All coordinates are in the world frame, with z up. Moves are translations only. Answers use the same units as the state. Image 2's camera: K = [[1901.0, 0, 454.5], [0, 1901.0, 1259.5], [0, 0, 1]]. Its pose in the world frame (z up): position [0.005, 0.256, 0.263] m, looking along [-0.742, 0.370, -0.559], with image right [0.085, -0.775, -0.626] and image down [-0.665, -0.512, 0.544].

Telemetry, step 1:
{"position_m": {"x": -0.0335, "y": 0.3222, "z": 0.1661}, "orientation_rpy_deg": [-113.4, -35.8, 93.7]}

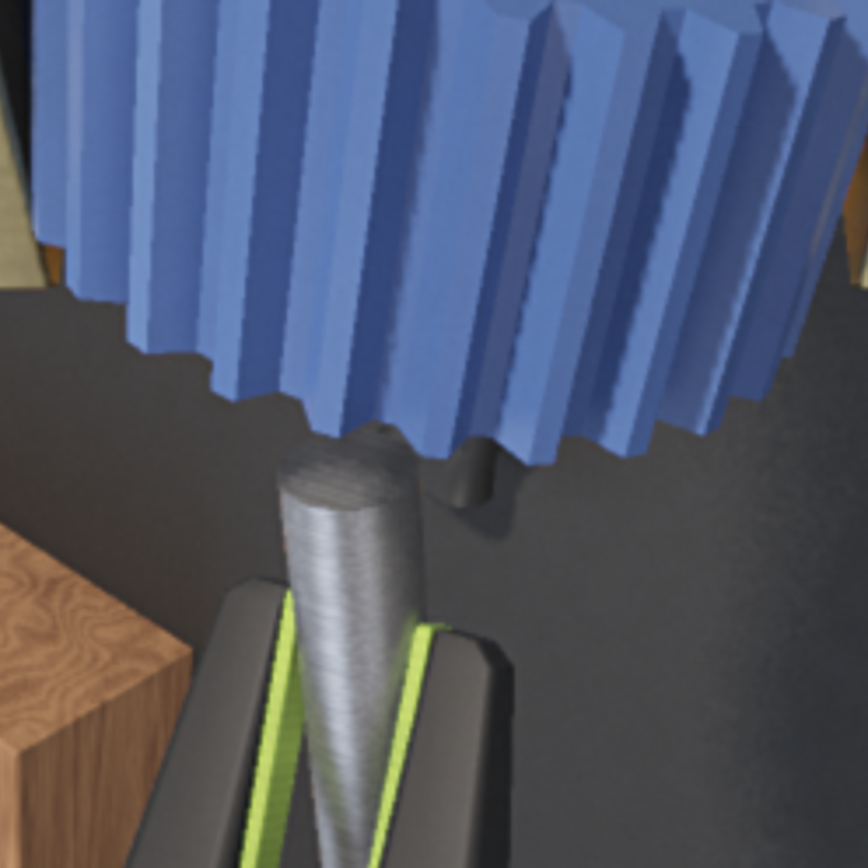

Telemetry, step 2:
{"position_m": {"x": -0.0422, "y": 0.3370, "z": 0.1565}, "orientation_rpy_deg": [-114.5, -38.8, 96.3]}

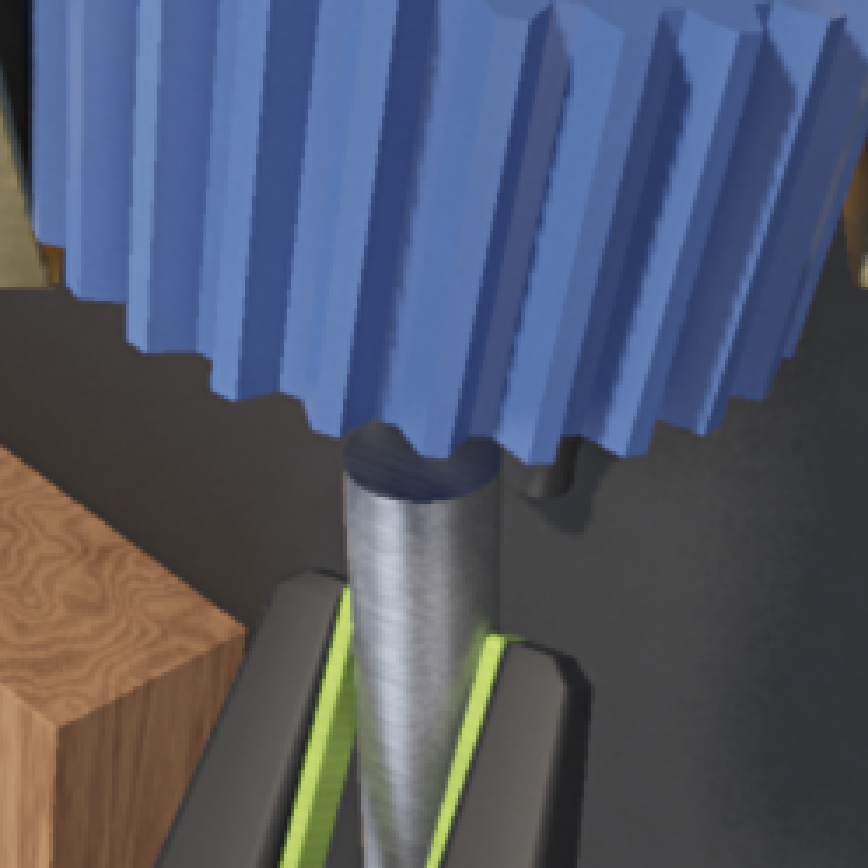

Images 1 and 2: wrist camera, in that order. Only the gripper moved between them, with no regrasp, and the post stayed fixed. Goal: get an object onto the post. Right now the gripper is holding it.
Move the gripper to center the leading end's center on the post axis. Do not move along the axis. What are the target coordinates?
{"x": -0.0424, "y": 0.3362, "z": 0.1580}

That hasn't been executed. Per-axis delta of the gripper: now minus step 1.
{"x": -0.0087, "y": 0.0148, "z": -0.0096}
